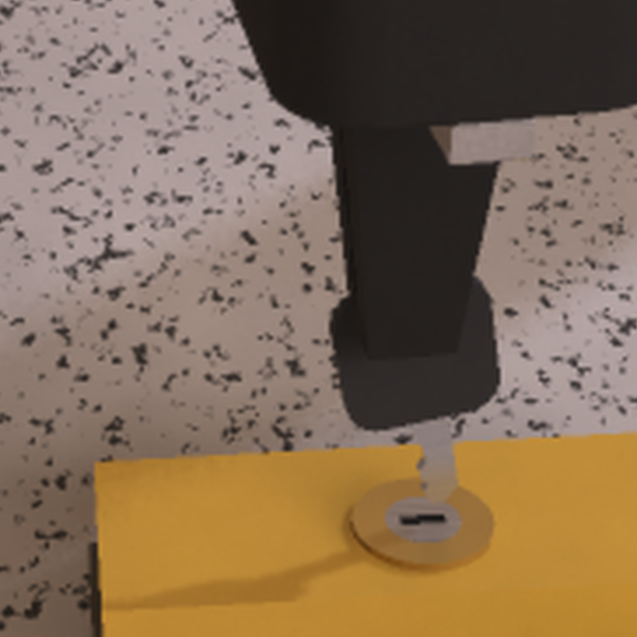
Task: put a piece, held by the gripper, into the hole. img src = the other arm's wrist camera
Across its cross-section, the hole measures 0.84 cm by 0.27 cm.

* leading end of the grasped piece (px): (437, 499)
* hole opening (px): (422, 519)
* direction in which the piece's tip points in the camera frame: [0.22, 0.84, 0.49]
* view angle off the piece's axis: 52°
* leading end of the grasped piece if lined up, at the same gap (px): (423, 499)
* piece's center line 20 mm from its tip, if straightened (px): (442, 408)
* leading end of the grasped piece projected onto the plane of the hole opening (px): (436, 519)
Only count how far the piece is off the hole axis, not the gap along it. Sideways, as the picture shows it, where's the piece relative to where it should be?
Too far right
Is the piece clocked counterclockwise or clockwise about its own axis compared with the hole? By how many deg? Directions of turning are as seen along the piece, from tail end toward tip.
Can't tell exactly from this view: probably between 17° clockwise and 14° counterclockwise. A closer look or another angle would help.
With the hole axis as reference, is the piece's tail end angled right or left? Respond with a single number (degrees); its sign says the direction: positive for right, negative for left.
-9
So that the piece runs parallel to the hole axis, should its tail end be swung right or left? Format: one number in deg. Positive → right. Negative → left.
9
